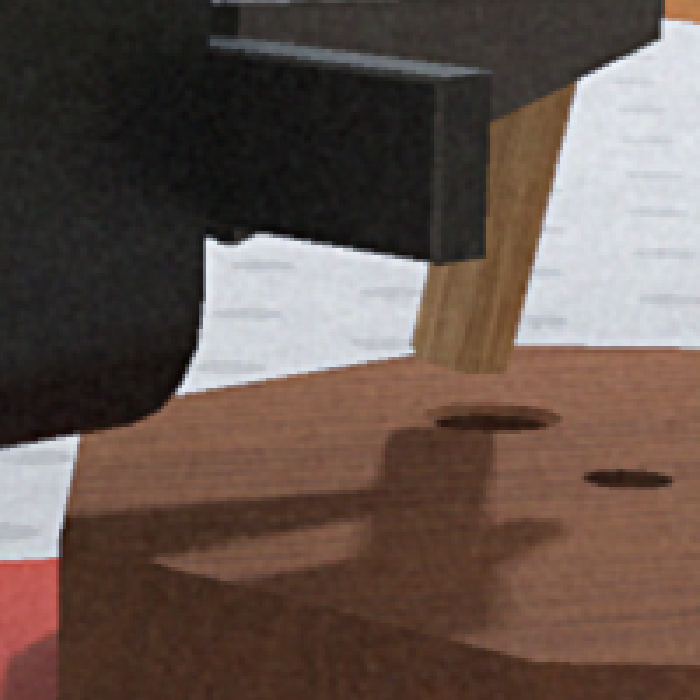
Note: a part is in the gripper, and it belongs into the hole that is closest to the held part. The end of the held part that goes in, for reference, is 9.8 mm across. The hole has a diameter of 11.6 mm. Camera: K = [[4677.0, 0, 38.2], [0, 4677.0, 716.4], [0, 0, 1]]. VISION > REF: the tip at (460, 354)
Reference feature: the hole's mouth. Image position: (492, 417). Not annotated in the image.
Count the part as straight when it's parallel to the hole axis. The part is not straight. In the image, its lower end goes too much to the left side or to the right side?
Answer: left
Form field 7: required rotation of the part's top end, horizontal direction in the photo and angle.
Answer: Left, 10.8°
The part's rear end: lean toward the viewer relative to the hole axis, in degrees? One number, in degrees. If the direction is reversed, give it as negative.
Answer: 9.1
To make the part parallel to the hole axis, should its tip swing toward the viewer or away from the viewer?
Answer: toward
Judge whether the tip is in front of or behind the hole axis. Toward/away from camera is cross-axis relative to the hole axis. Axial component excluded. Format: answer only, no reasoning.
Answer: in front
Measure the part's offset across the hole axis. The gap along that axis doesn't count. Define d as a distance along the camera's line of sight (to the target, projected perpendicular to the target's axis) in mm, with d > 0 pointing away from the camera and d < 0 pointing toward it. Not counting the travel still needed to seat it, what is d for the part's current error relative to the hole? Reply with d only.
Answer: -3.1
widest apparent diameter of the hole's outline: 121 px
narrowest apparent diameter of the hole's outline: 24 px
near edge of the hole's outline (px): (492, 429)
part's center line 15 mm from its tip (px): (495, 207)
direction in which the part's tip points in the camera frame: [-0.18, 0.89, 0.42]
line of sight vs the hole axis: 78.5 deg
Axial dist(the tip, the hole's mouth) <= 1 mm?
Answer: no
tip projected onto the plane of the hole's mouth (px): (457, 423)
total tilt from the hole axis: 14.1 deg
